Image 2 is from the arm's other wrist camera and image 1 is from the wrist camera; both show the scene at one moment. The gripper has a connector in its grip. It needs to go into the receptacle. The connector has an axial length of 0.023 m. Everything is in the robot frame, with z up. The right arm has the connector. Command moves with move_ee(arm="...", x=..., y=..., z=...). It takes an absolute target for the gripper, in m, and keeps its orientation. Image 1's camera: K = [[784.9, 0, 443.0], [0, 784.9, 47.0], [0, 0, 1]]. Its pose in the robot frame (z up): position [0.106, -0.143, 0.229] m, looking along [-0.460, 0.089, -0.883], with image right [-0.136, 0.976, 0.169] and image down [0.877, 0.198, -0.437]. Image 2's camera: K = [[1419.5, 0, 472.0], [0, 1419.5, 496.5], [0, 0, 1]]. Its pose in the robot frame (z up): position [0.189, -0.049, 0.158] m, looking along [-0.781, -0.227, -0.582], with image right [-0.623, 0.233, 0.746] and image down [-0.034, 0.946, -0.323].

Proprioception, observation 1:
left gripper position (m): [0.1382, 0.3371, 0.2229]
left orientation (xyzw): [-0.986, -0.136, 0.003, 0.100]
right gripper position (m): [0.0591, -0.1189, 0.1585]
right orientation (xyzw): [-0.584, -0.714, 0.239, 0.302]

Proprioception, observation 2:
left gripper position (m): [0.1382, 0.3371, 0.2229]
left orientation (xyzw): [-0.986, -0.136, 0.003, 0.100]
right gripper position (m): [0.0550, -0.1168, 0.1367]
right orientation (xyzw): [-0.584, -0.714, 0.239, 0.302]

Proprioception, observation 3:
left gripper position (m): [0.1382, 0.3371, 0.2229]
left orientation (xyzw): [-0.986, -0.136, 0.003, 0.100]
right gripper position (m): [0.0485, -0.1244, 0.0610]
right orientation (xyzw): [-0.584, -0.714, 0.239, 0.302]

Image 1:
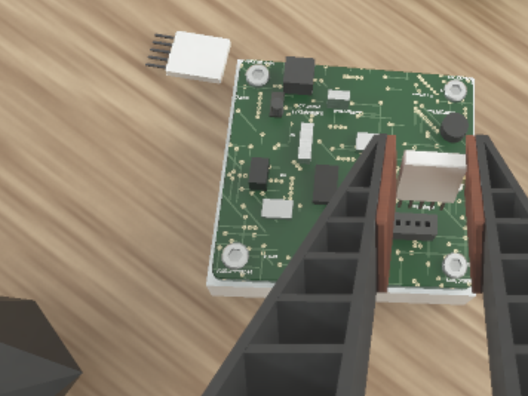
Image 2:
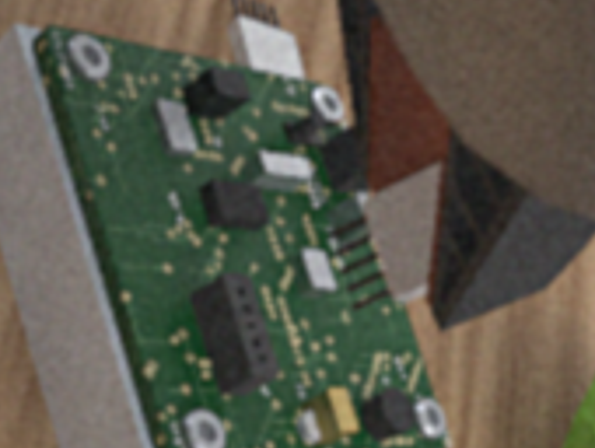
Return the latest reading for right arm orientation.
[-0.584, -0.714, 0.239, 0.302]
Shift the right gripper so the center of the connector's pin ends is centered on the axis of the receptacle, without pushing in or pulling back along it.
move_ee(arm="right", x=0.0478, y=-0.1249, z=0.0610)
